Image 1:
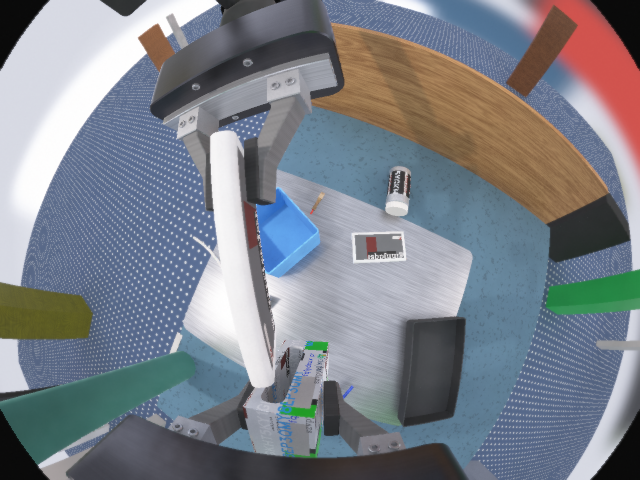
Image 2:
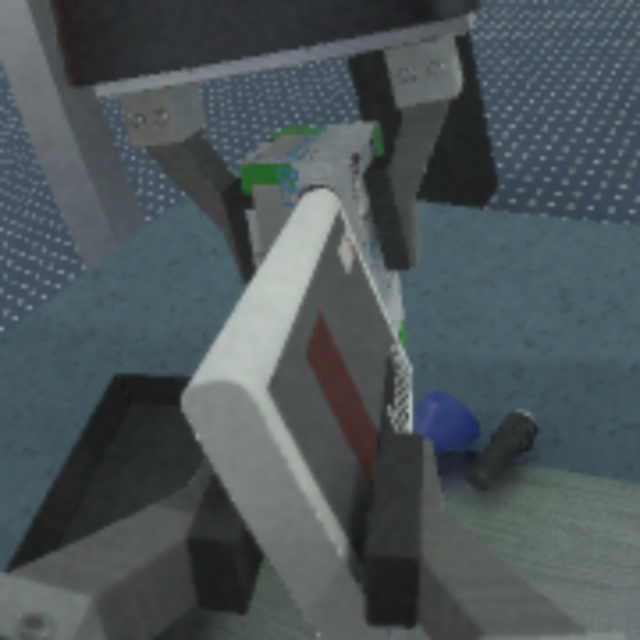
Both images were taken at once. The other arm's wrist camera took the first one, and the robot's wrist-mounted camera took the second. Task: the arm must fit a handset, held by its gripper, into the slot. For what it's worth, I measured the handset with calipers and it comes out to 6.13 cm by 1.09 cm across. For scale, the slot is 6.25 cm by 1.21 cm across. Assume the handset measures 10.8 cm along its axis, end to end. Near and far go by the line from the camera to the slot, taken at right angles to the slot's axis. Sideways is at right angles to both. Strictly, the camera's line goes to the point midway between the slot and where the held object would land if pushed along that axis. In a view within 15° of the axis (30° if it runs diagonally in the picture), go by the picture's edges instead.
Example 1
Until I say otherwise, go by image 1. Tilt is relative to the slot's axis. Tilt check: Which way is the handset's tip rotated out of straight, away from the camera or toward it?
The tip is rotated 2° away from the camera.
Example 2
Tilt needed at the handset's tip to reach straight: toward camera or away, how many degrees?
Toward, 2°
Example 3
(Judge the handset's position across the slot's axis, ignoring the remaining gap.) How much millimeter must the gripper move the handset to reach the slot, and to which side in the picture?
11 mm to the right
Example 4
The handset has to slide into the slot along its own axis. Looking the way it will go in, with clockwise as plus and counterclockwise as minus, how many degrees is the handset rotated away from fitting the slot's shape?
-15°
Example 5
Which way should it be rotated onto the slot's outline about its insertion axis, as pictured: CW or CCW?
CW
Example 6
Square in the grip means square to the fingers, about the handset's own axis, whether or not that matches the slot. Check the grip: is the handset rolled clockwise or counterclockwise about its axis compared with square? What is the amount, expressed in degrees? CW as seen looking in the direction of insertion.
counterclockwise, 22°
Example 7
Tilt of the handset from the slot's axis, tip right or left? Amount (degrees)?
right, 8°
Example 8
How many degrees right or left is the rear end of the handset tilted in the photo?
8° left.
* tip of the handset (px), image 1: (266, 353)
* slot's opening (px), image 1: (286, 369)
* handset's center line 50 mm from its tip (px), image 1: (247, 267)
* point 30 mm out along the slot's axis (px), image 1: (283, 323)
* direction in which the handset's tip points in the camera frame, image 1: [0.12, 0.99, 0.06]
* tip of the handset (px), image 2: (356, 293)
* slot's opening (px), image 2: (331, 287)
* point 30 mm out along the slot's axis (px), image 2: (305, 337)
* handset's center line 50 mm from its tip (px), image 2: (337, 378)
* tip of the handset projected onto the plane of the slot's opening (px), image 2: (364, 276)
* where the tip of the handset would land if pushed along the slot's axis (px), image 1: (267, 370)
